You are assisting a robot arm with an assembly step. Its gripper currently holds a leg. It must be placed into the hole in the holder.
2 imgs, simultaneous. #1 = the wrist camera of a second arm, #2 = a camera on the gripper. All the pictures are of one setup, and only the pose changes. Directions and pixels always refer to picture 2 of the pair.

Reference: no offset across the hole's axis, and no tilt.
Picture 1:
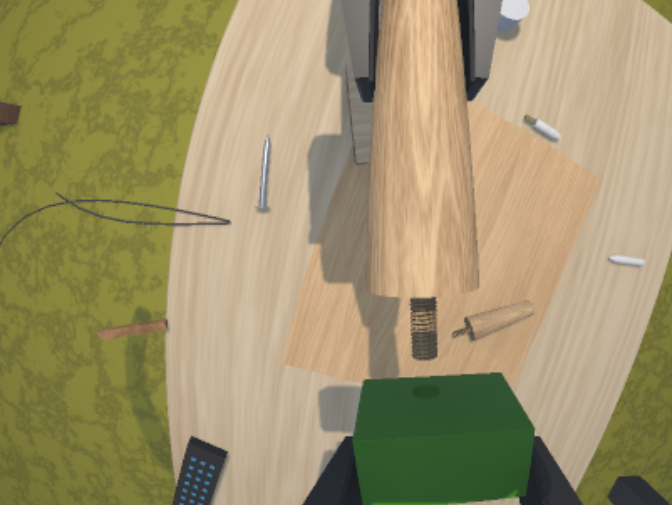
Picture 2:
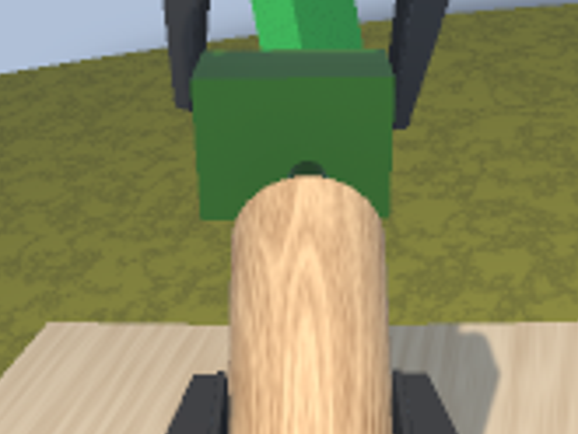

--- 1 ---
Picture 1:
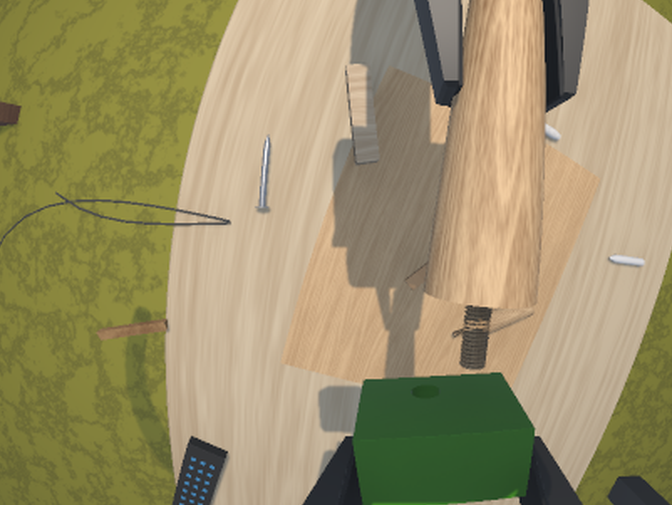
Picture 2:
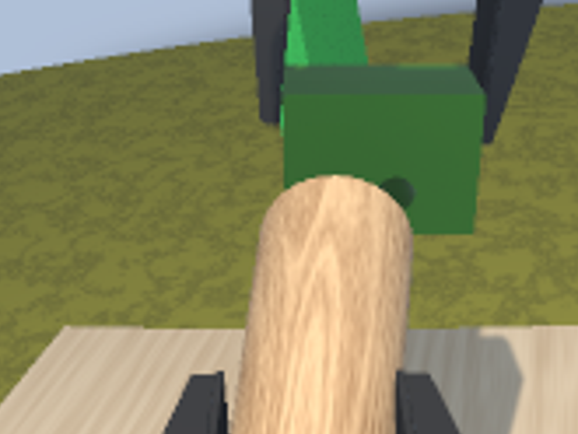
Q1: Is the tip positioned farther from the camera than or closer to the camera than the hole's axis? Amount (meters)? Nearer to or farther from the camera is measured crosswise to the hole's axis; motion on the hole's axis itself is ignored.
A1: 0.005 m closer
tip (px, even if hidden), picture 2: (341,199)
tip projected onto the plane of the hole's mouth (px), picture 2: (339,181)

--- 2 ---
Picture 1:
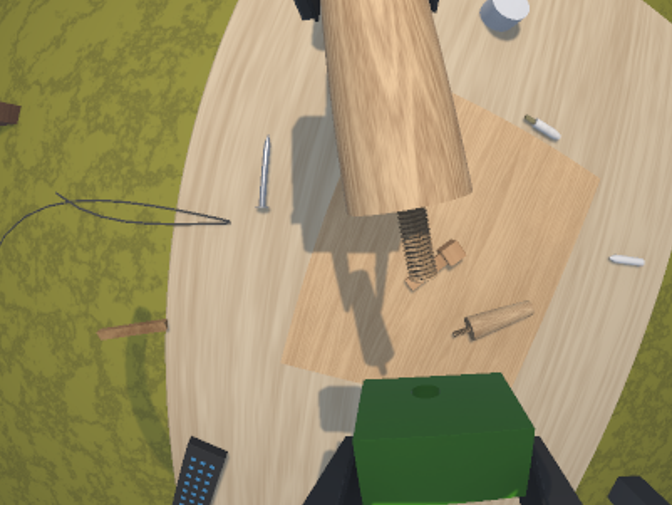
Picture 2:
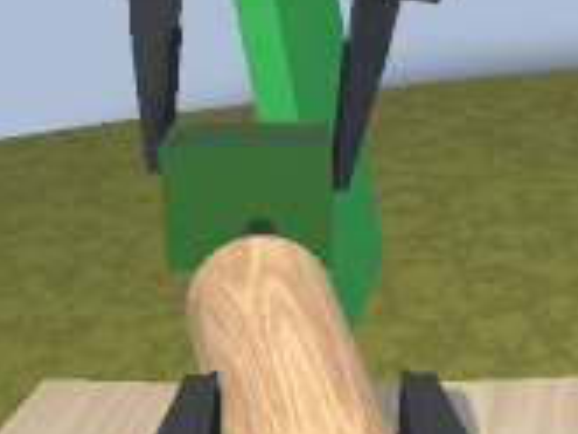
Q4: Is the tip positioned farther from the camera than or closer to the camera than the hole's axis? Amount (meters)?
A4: 0.003 m closer
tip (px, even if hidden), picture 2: (251,278)
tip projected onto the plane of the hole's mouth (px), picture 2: (259,218)

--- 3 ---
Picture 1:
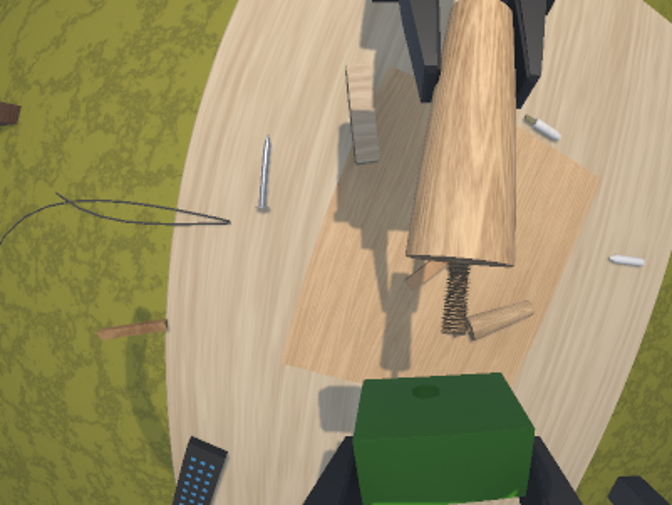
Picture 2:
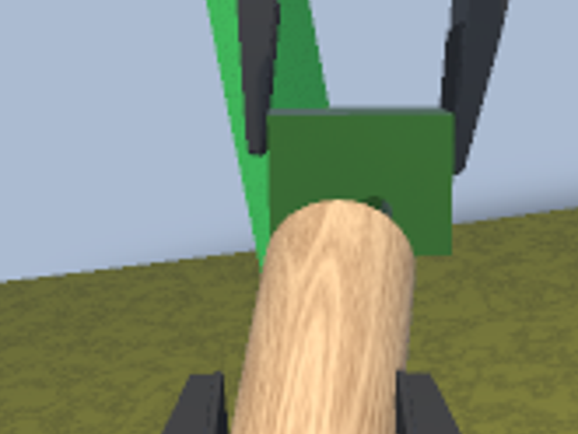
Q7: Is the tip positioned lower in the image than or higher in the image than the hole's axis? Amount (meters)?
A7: 0.000 m
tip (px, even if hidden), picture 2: (345,232)
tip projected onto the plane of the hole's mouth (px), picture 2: (340,215)
